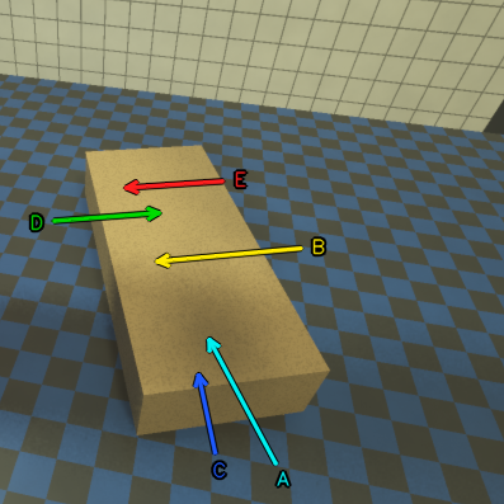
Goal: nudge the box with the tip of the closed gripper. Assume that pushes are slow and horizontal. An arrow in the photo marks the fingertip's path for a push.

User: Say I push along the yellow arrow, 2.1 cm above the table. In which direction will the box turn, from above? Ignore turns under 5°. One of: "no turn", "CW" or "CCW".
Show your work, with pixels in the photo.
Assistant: The push goes from (300, 248) to (157, 261).
In the photo, it goes mostly left.
The center of mass is at (175, 259).
The push's line passes through the center of mass.
Pushing left, through the center of mass, slides it with almost no turn.
Answer: no turn
